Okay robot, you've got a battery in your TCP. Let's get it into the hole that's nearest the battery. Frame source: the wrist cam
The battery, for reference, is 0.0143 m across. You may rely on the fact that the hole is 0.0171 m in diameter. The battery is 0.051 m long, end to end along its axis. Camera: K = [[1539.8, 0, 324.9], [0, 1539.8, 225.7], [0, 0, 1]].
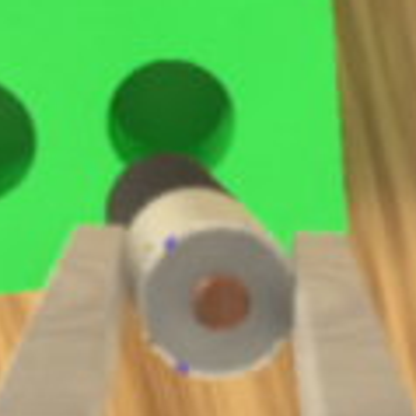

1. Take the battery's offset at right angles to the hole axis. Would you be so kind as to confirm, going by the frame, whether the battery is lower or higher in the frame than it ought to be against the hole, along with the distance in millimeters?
Lower, 6.1 mm
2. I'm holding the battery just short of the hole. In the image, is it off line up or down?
down
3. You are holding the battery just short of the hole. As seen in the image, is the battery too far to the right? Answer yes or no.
No
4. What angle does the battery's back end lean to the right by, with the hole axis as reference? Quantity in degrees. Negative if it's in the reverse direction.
5
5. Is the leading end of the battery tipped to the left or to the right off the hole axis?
left
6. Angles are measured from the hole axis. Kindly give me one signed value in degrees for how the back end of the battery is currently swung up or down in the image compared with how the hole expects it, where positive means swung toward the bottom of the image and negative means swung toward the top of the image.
-6°
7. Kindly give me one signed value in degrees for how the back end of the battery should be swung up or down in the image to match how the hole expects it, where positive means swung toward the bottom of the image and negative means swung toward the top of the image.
+6°
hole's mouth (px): (171, 122)
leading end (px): (165, 212)
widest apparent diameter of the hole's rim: 130 px
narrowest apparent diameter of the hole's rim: 126 px
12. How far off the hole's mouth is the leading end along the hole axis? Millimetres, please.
Can't tell exactly when looking along the axis: about 13 to 35 mm. A side view would help.
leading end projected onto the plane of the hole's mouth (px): (163, 168)
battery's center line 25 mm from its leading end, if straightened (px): (167, 274)
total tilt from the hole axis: 8°
